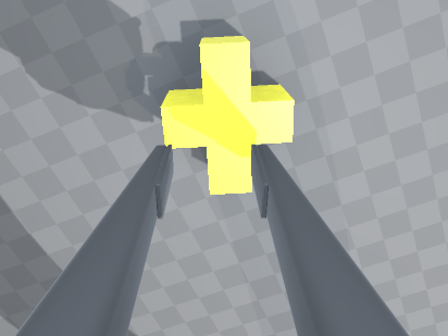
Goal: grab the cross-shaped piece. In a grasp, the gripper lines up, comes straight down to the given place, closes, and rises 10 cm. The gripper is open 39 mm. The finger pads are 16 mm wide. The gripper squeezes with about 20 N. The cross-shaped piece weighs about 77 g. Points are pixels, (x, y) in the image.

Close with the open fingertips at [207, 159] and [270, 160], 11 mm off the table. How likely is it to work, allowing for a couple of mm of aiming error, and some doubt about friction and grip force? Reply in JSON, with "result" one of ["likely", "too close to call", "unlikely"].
{"result": "too close to call"}
